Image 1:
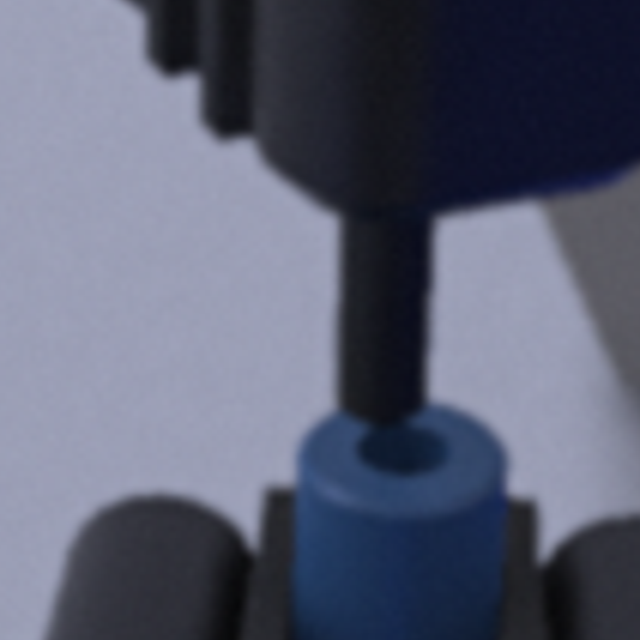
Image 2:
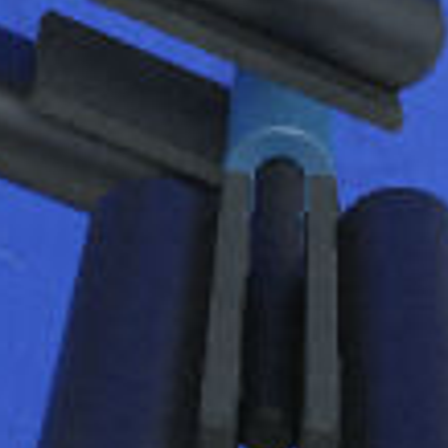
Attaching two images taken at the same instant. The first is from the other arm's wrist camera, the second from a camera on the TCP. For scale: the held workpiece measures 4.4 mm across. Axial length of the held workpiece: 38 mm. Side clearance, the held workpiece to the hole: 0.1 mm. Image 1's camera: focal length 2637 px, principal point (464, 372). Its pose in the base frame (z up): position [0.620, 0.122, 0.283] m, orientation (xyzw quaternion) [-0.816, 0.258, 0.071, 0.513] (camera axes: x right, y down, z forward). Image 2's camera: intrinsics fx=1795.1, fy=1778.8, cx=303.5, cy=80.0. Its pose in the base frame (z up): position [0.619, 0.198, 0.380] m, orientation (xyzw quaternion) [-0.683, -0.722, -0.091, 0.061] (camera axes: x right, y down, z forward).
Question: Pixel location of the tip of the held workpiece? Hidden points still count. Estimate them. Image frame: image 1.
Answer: (380, 409)
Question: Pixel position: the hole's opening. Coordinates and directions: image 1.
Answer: (403, 449)
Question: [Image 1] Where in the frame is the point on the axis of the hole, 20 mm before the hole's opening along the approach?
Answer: (420, 63)
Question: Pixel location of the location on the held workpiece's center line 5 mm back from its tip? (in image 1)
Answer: (384, 317)
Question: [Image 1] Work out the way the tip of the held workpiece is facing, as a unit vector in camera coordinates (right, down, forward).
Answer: [-0.05, 0.85, 0.52]
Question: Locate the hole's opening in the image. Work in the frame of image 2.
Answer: (279, 178)
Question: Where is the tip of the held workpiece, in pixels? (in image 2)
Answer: (278, 179)
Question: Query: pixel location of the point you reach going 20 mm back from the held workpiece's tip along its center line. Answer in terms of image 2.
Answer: (273, 299)
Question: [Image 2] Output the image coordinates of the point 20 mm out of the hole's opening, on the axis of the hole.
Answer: (275, 296)
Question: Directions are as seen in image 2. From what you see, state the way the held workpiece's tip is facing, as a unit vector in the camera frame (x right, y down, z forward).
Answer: [0.01, -0.42, 0.91]
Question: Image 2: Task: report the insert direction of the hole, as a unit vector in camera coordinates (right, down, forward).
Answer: [0.01, -0.42, 0.91]
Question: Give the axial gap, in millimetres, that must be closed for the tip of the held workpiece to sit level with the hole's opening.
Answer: 3 mm
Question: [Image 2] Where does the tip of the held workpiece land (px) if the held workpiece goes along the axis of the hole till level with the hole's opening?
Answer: (279, 165)
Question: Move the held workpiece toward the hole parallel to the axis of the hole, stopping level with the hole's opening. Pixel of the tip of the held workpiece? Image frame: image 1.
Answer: (378, 455)
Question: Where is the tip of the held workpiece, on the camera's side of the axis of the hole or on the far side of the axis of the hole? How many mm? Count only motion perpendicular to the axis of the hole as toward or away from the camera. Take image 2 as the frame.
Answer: 1 mm to the camera's side
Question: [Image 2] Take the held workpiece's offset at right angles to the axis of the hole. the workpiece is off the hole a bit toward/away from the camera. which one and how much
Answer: toward, 1 mm
